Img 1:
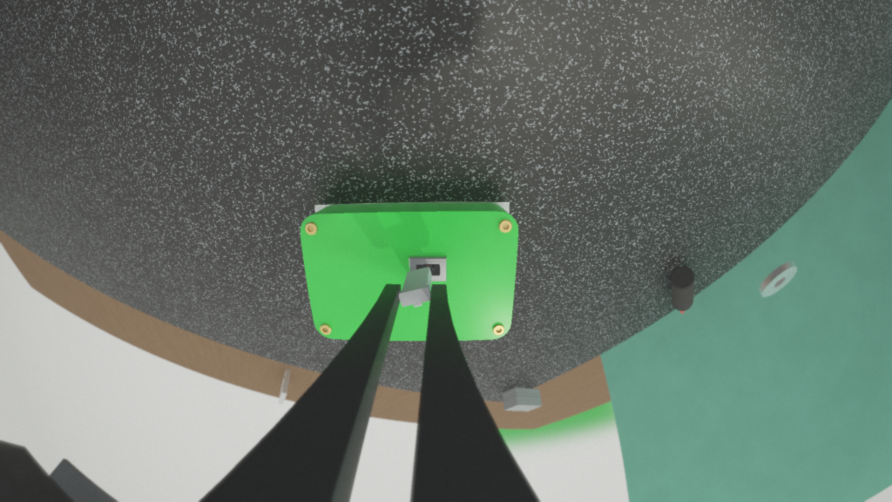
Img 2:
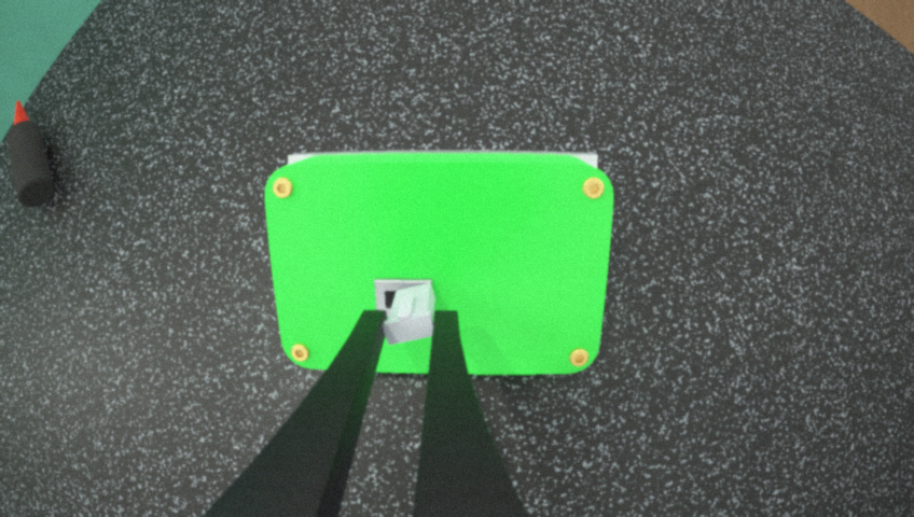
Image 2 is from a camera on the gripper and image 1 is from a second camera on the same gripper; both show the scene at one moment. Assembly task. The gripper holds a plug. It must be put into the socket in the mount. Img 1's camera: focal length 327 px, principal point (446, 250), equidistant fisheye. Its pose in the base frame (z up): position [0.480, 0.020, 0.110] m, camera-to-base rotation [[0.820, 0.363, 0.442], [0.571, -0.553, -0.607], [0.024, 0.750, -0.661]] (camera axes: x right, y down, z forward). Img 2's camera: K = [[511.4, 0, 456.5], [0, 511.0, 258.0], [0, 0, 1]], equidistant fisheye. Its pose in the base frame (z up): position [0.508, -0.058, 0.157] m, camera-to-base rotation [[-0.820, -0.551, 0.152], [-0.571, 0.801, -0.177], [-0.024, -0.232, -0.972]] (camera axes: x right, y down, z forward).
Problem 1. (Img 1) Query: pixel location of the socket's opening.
(428, 270)

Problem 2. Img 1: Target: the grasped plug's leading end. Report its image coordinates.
(419, 274)

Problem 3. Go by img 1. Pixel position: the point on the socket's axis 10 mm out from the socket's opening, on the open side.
(427, 280)

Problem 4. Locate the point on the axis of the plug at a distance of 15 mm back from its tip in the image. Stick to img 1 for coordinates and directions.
(416, 290)

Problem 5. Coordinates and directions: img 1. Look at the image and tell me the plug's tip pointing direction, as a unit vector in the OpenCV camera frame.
[0.00, -0.30, 0.95]

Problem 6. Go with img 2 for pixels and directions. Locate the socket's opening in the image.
(403, 299)

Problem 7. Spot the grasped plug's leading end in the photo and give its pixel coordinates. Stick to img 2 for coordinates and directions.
(415, 294)

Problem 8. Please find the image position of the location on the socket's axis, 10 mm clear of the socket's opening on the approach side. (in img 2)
(397, 316)

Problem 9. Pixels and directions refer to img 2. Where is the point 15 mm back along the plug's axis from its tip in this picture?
(410, 319)

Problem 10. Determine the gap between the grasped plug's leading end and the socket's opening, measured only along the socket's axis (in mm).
0.3

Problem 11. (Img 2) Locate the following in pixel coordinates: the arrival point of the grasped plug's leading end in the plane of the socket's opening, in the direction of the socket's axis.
(415, 294)

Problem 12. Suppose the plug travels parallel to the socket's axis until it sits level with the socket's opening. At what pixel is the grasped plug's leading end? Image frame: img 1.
(419, 274)

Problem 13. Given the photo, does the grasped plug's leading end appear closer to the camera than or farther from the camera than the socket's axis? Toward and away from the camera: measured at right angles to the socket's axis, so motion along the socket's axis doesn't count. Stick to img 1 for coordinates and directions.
Farther

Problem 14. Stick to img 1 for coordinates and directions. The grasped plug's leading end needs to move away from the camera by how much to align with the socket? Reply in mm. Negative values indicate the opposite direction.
-1.9

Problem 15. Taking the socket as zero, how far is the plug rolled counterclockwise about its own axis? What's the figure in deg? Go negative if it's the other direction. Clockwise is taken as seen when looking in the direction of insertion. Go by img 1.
14

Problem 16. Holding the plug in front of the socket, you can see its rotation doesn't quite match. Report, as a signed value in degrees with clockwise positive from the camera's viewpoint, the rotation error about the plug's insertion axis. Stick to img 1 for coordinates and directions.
-14 degrees

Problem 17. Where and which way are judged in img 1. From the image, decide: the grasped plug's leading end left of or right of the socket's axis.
Left

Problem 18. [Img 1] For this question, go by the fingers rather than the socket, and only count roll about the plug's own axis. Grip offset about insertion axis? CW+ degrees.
-14°

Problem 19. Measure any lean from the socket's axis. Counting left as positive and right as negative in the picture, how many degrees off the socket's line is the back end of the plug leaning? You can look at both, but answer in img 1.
2°

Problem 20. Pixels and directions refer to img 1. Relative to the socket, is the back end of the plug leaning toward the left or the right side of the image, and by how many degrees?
Toward the left side, 2 degrees

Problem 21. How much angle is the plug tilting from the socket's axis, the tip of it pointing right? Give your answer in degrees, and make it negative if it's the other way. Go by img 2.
-2

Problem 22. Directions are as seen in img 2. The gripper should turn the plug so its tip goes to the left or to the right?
So the tip goes to the right.
